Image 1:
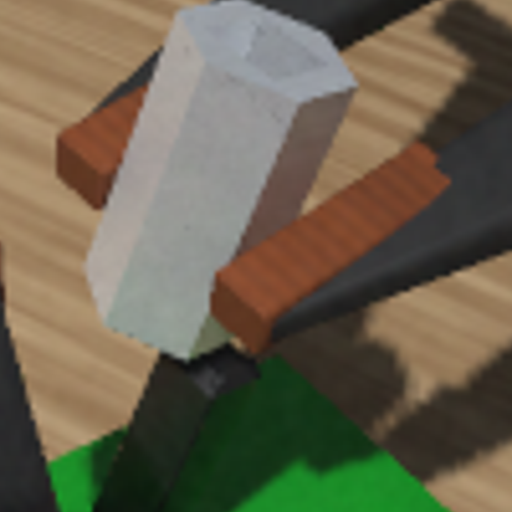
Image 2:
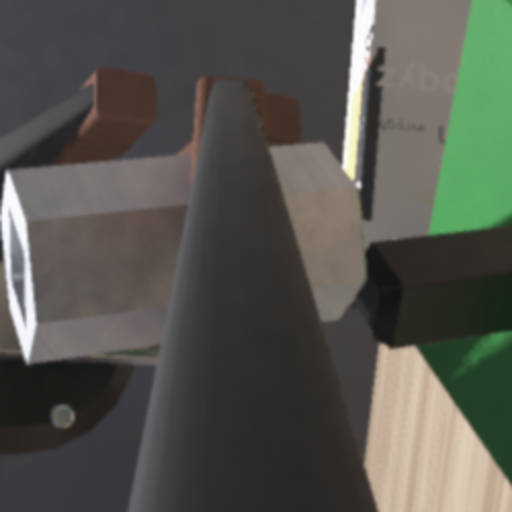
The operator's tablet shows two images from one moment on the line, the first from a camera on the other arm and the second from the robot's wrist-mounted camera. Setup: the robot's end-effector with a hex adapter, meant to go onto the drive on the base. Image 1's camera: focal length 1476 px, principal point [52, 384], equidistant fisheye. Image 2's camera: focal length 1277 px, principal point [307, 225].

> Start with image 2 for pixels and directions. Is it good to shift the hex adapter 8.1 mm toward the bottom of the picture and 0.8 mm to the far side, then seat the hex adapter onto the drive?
Yes. It's already straight, so go ahead.
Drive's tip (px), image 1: [216, 350]
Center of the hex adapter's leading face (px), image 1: [162, 302]
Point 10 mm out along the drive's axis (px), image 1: [245, 287]
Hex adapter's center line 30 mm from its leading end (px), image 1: [249, 93]
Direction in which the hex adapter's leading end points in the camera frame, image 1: [-0.26, 0.71, 0.65]
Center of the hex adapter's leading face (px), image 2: [333, 231]
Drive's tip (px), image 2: [366, 297]
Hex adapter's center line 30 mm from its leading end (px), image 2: [73, 261]
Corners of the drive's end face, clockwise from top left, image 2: [358, 251], [384, 289], [375, 344], [350, 305]
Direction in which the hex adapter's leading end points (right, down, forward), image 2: [0.93, -0.10, 0.35]
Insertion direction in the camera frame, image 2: [0.93, -0.10, 0.35]
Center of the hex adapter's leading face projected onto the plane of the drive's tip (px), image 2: [360, 227]
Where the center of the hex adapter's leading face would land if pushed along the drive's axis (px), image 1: [153, 324]

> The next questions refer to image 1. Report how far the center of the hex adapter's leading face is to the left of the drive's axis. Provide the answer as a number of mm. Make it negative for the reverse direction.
+8.1
